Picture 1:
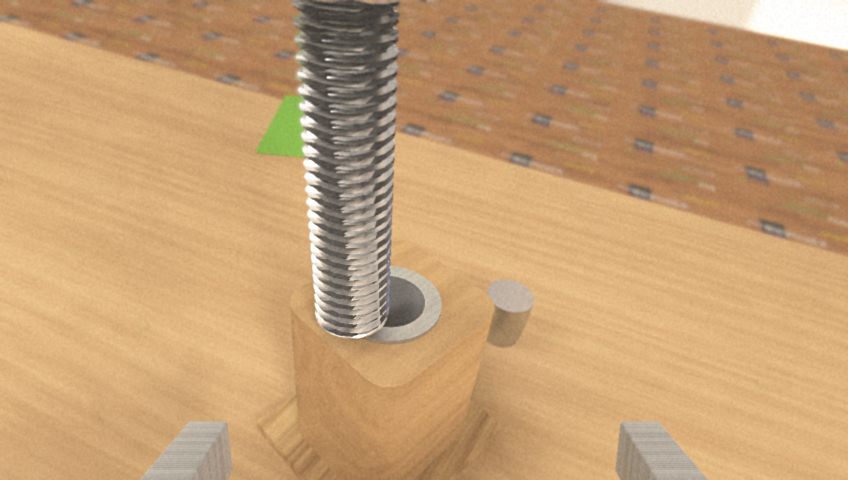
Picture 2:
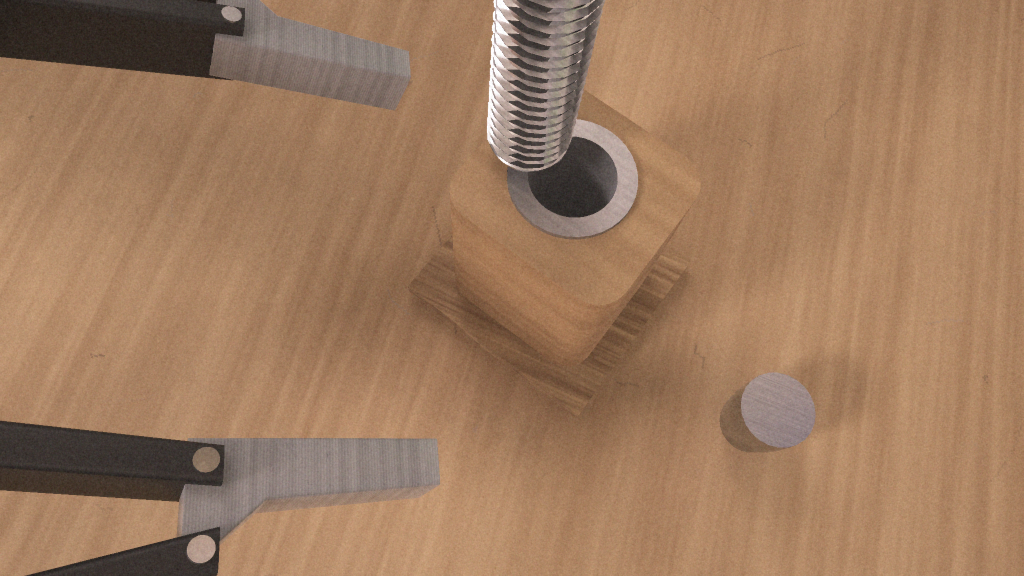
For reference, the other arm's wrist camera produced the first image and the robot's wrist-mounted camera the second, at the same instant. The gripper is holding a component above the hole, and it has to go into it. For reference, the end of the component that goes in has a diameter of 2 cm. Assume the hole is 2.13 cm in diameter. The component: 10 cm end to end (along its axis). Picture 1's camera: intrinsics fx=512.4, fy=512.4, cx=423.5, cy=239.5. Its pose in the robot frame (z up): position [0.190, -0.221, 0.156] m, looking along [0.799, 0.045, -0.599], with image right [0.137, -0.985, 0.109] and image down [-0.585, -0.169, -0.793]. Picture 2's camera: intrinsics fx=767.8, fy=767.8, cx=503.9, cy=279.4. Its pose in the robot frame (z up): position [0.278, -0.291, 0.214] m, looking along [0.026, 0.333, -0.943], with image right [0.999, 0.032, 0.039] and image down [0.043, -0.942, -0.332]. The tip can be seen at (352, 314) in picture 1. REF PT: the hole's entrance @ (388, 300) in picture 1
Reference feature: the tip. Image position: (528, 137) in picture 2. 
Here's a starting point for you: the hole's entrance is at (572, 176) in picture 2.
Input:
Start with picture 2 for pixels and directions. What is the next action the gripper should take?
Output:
Tilt the component's tail end 2° nearer to the camera, pivoting on its tip. Shift the component 12 mm to the right and 6 mm nearer to the camera. Then guide it straight in.
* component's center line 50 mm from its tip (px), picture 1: (349, 145)
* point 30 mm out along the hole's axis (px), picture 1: (396, 215)
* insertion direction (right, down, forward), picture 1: [-0.11, 0.79, 0.60]
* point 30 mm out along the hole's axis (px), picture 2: (591, 106)
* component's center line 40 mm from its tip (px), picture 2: (545, 21)
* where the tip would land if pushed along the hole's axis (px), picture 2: (527, 143)
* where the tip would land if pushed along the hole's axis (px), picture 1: (352, 321)
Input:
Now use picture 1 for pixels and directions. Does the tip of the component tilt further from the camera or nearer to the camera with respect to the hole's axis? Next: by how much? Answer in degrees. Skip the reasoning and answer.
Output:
nearer, 1°
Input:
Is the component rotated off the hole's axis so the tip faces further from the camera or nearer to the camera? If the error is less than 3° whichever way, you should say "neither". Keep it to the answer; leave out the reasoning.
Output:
neither
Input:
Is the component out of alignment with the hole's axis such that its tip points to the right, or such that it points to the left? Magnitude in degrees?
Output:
right, 2°
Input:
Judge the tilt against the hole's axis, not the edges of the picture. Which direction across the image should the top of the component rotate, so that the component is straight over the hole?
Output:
Right
